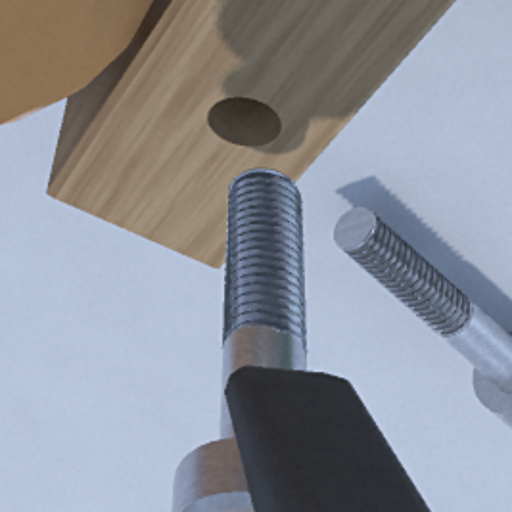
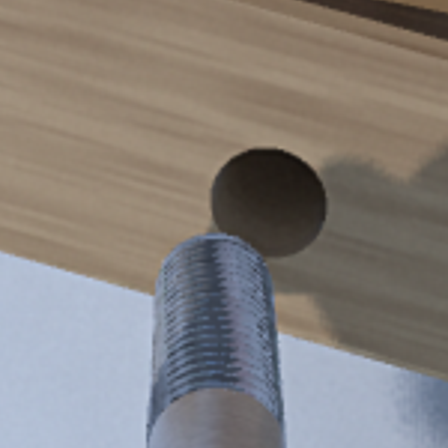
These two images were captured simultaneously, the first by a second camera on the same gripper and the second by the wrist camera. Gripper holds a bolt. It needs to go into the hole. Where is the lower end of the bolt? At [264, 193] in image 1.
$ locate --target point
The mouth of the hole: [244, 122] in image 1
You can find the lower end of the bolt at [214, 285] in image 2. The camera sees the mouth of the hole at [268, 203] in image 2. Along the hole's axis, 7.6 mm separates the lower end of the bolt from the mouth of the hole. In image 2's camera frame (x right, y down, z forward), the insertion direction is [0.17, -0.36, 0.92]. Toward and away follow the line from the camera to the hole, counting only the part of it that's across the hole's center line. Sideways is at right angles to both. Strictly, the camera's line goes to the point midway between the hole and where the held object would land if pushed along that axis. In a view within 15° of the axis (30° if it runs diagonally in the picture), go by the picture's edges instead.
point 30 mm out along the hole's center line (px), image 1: [225, 347]
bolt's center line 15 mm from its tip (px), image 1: [264, 289]
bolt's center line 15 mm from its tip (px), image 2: [215, 382]
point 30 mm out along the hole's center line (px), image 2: [186, 386]
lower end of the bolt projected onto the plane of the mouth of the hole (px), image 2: [233, 244]
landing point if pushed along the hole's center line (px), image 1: [267, 143]
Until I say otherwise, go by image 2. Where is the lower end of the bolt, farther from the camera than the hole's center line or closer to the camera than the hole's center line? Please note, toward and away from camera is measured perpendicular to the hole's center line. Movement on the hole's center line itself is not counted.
farther
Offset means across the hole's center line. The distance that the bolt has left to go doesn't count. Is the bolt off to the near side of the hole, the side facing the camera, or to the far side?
far
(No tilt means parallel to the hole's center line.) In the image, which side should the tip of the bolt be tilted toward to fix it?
Right
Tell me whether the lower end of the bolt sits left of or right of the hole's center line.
left
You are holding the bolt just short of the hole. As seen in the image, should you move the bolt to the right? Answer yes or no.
Yes
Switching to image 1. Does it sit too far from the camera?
Yes.
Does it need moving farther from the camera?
No.
